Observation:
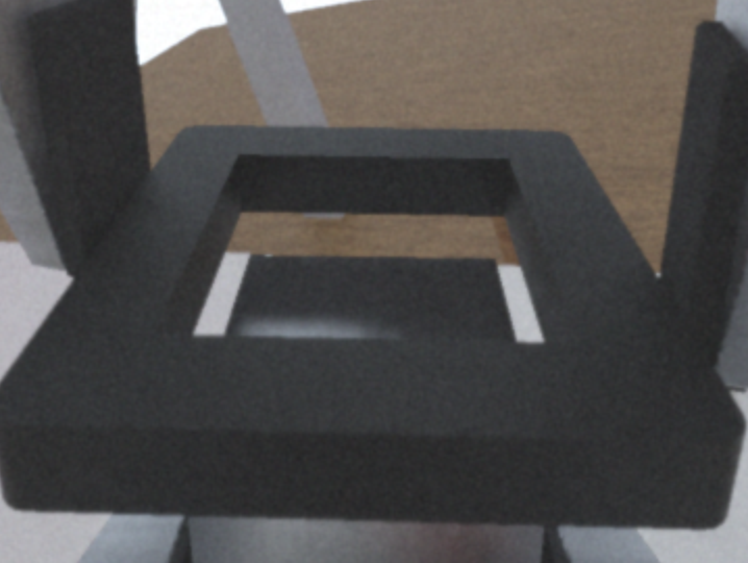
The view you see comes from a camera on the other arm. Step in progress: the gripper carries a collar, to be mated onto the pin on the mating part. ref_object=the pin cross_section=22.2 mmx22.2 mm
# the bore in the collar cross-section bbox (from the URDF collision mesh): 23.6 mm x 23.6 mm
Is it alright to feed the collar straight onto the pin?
Yes. It's lined up and straight, so slide it straight on.
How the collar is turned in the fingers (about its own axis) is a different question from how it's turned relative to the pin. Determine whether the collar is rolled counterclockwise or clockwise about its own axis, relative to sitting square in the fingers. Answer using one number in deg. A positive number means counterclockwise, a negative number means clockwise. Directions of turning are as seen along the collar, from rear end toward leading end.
13
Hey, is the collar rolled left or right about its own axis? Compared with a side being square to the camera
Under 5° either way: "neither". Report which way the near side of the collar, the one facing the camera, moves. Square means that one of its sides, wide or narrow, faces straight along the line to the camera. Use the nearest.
neither
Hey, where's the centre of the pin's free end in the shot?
(369, 339)
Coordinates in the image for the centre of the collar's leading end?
(369, 295)
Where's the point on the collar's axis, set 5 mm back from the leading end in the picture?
(369, 235)
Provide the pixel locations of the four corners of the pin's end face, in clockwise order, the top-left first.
(249, 254), (495, 258), (550, 466), (182, 458)
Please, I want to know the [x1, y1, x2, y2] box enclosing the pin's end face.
[182, 254, 550, 466]
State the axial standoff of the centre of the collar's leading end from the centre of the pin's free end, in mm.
3.9
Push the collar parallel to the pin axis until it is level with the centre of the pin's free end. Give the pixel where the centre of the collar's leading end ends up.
(369, 338)
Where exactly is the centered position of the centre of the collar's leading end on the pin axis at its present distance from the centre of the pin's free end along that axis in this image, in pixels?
(369, 295)
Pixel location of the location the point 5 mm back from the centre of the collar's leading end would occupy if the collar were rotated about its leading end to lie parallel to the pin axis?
(369, 235)
